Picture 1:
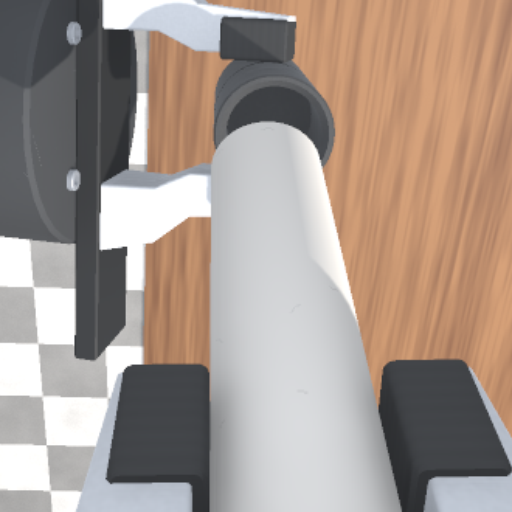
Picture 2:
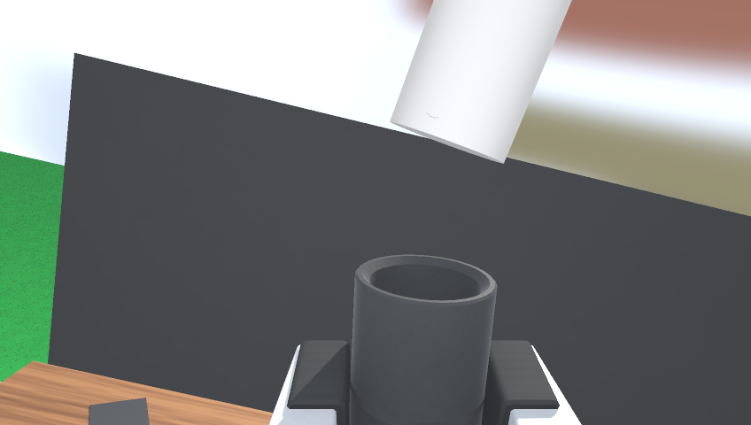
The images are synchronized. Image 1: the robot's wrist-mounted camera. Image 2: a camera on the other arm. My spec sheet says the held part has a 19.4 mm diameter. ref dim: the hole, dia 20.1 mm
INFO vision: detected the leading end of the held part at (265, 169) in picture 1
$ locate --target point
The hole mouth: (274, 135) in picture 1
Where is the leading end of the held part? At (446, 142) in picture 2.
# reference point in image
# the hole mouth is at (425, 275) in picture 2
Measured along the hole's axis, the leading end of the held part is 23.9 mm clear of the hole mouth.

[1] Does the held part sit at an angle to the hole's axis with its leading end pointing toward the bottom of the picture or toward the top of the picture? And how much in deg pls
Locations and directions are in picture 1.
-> up, 17°
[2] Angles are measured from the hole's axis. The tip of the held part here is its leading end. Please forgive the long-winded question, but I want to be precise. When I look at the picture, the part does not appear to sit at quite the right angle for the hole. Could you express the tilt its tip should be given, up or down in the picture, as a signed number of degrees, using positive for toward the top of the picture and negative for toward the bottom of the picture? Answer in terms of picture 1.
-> -17°
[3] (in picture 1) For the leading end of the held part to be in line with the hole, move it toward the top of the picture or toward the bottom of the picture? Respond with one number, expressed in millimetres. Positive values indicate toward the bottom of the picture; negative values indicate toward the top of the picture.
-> -1
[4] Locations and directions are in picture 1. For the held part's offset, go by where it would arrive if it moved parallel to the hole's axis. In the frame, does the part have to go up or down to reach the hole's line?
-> It has to go up in the frame.
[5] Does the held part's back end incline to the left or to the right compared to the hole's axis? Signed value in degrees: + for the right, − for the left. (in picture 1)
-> 0
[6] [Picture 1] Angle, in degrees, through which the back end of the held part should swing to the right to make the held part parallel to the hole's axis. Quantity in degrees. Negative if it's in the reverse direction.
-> 0
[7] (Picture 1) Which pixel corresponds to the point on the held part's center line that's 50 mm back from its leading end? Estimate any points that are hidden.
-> (290, 388)
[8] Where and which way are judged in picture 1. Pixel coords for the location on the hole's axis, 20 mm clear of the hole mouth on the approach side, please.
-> (282, 158)
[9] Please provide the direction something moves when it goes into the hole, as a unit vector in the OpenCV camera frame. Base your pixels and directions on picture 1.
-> [-0.02, -0.25, 0.97]
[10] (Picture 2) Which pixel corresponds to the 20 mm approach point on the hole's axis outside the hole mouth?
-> (433, 164)
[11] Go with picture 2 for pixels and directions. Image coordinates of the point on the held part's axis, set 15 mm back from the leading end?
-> (481, 50)
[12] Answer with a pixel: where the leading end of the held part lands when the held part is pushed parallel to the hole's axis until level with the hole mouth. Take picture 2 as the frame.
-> (434, 281)
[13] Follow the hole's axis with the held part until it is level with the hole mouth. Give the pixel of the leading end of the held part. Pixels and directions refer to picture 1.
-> (258, 140)
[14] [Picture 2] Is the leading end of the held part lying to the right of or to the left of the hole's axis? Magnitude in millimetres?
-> right, 2 mm
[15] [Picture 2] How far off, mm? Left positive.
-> -2 mm
